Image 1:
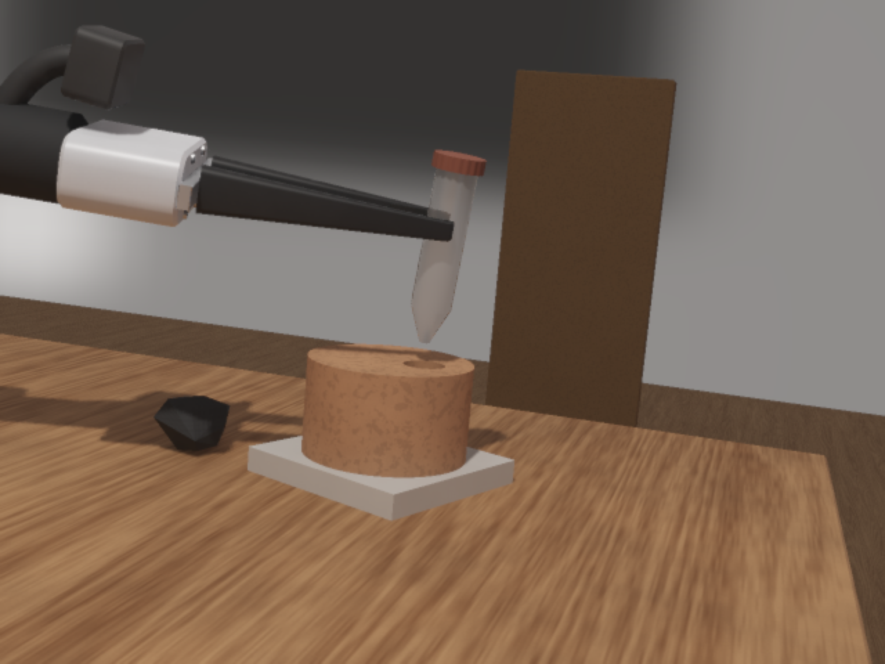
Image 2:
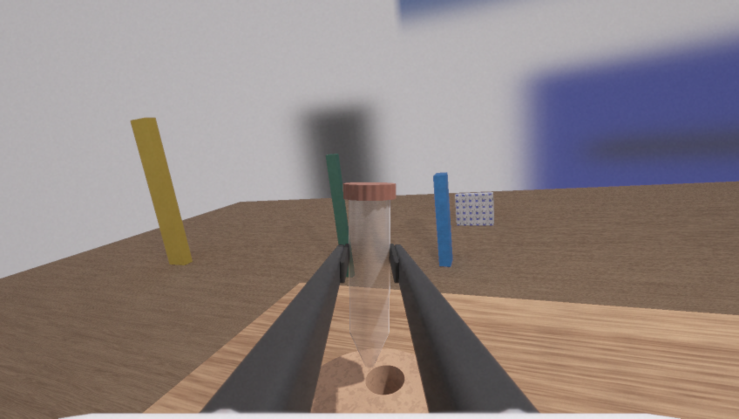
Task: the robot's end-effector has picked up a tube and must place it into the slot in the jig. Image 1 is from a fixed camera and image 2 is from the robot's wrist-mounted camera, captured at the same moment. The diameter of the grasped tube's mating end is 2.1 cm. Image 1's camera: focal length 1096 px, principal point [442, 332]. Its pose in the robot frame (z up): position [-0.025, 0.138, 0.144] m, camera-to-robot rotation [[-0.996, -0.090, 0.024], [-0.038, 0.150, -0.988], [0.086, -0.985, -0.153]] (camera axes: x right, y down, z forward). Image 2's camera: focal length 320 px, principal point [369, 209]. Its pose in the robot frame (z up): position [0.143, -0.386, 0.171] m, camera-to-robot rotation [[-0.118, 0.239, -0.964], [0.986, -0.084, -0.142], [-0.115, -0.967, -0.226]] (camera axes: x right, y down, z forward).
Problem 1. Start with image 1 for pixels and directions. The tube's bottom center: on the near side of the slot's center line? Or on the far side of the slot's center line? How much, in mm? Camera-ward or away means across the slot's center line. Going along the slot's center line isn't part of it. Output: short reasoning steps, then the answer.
Image 1: bottom at [424, 341], slot at [424, 364]
Image 2: bottom at [369, 364], slot at [385, 379]
Let g be the gap along the axis, d the offset away from image 1's camera, and s the offset to the right in image 1
s ≈ -1.1 mm
In image 1 it looks 11.7 mm out along the axis: 0.98 g + 0.18 d = 11.7
In image 2 it looks -7.3 mm across the axis (right is positive): -0.99 d + 0.12 s = -7.3
Solving: g = 10.6 mm, d = 7.2 mm
Final answer: 7.2 mm to the far side
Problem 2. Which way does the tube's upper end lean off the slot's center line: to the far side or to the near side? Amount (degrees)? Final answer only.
6° to the near side
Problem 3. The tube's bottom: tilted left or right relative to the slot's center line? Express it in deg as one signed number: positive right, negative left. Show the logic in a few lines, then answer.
Bottom at [424, 341]
50 mm back along its center line: [442, 247]
If it were straight, that would be at [432, 244]
The difference has a component of 10.4 px right
At about 1.98 px/mm, that's 10.4 / 1.98 = 5.3 mm
Its upper end leans asin(5.3 / 50) = 6° that way, so its bottom points left
Final answer: -6
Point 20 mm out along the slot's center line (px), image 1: [427, 326]
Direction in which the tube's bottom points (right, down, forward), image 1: [-0.19, 0.95, 0.25]
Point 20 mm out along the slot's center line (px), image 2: [381, 347]
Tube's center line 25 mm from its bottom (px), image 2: [369, 320]
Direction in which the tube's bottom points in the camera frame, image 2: [0.00, 0.99, 0.13]
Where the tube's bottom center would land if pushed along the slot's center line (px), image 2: [371, 381]
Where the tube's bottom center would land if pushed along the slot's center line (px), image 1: [422, 362]
